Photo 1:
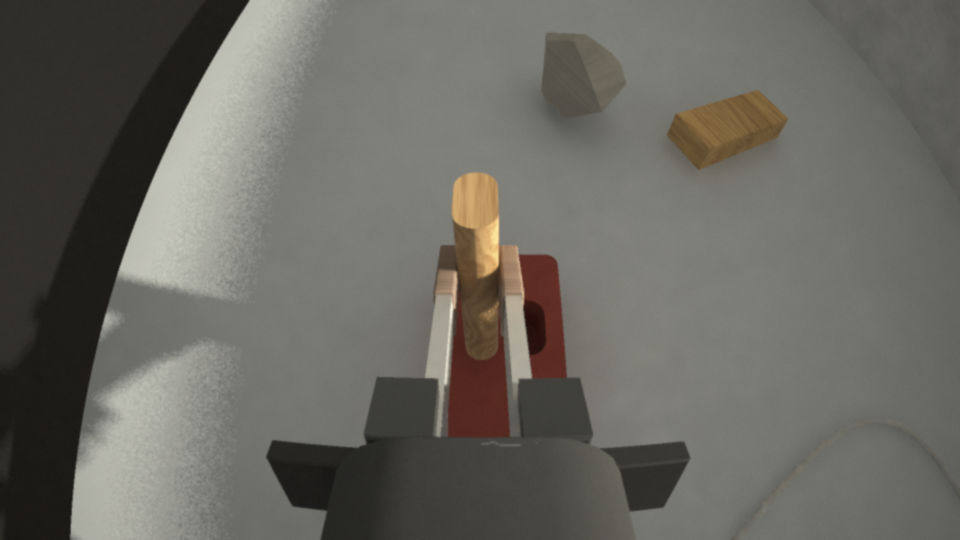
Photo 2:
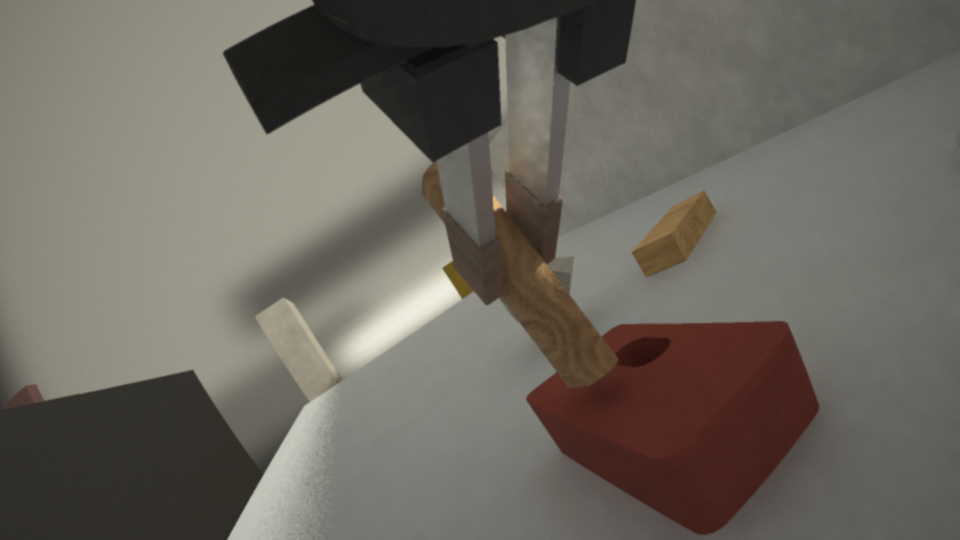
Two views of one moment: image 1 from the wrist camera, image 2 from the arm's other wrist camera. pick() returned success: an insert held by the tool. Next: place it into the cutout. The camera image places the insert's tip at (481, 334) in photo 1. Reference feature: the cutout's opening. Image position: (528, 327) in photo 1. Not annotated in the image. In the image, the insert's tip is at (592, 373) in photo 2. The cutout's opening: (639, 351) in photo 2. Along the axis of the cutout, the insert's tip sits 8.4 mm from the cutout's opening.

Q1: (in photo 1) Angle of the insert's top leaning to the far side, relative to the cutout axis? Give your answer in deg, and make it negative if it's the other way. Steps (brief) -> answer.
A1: If it were straight, the insert would be seen about 22° from end-on
It's seen about 31° from end-on
Its top leans 31 - 22 = 9° to the far side, so its leading end points to the near side
So: 9
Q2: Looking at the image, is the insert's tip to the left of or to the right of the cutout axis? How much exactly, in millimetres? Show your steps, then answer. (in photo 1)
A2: Leading end at (481, 334), cutout at (528, 327)
Gap along the axis ≈ 8.4 mm
Pushed straight in, it lands at (481, 340)
Its miss has a component of 44.0 px left
Scale that way ≈ 2.03 px/mm
Offset = 44.0 / 2.03 = 21.7 mm
So: Left, 21.7 mm
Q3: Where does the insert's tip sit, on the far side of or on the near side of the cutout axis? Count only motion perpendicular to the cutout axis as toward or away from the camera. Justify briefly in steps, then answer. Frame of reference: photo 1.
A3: Photo 1: leading end at (481, 334), cutout at (528, 327)
Photo 2: leading end at (592, 373), cutout at (639, 351)
Let g be the gap along the axis, d the offset away from photo 1's camera, and s the offset to the right in photo 1
s ≈ -21.7 mm
In photo 1 it looks -8.7 mm out along the axis: 0.4 g + 0.91 d + 0.11 s = -8.7
In photo 2 it looks 1.8 mm out along the axis: 0.93 g + 0.34 d + 0.11 s = 1.8
Solving: g = 8.4 mm, d = -10.6 mm
So: Near side
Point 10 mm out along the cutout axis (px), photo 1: (530, 318)
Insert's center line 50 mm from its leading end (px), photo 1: (478, 267)
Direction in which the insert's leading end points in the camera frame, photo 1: [0.03, 0.63, 0.78]
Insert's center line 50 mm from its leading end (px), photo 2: (502, 255)
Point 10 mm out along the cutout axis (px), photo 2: (627, 329)
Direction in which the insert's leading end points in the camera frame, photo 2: [0.60, 0.79, -0.10]
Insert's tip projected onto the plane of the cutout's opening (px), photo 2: (604, 392)
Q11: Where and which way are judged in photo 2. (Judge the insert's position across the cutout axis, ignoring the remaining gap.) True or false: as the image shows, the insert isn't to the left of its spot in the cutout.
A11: False
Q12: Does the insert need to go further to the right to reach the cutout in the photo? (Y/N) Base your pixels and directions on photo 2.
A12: Y
